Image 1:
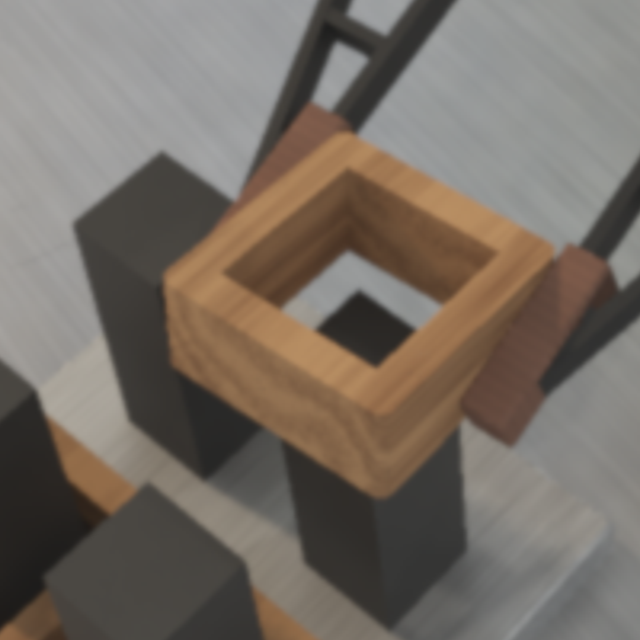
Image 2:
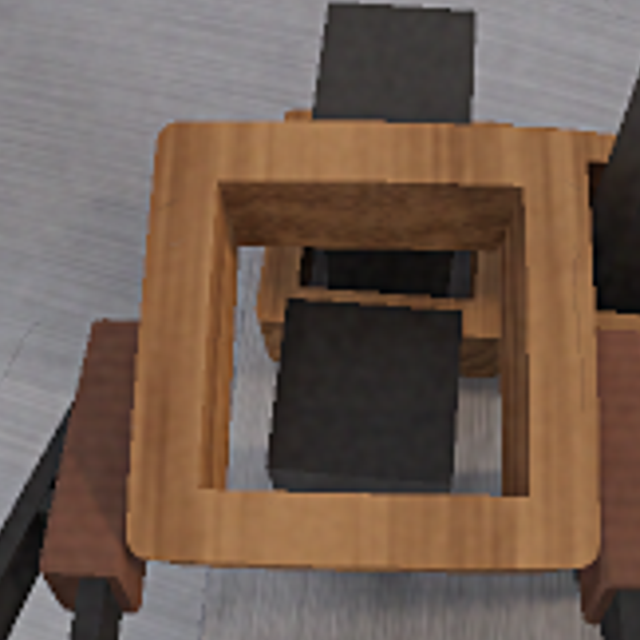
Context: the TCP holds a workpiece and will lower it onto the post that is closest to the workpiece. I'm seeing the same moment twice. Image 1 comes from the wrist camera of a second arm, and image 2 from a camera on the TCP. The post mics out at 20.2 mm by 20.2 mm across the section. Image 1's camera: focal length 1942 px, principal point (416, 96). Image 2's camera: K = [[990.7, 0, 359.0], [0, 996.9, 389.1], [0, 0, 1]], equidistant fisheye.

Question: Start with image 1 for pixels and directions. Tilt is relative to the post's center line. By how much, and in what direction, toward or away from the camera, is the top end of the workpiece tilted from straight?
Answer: 6° away from the camera
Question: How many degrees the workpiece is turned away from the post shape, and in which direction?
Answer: 4° counterclockwise
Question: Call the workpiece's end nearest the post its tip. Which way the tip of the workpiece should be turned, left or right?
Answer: It should be turned to the right.
